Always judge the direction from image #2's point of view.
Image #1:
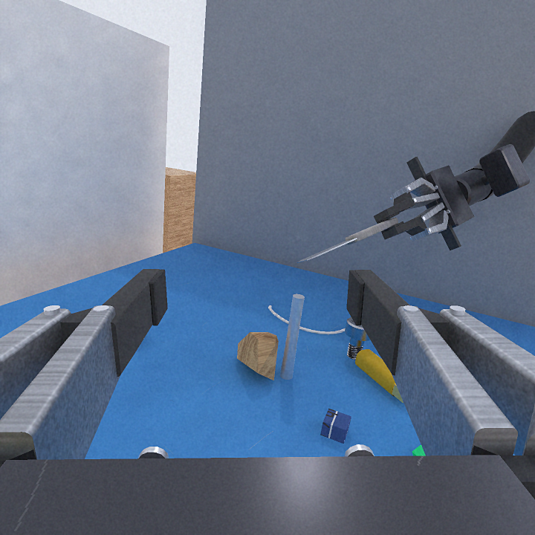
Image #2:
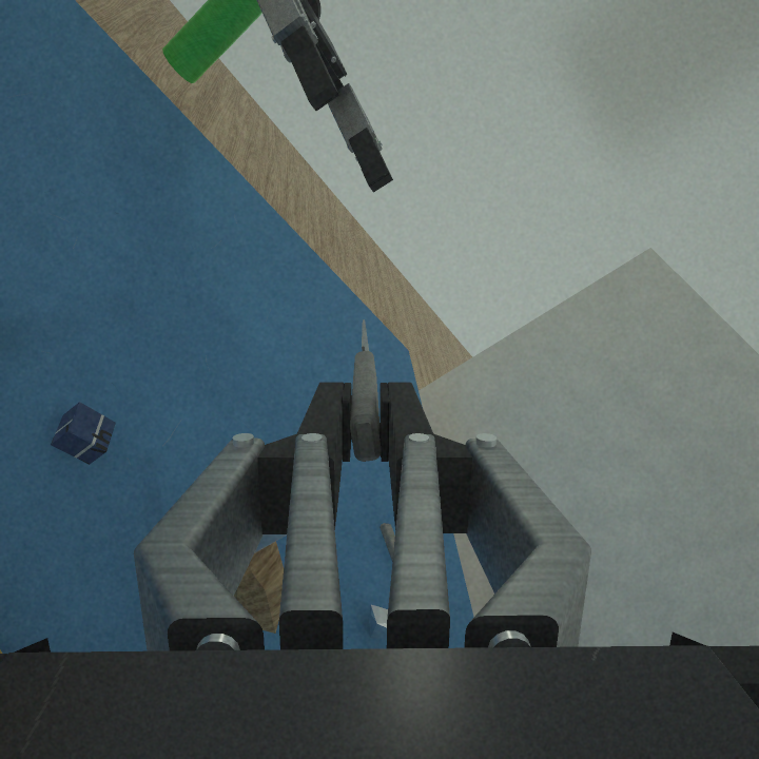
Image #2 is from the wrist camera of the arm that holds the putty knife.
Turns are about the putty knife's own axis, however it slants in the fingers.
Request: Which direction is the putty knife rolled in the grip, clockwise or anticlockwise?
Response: Anticlockwise
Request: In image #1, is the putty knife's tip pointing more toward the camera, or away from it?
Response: Toward
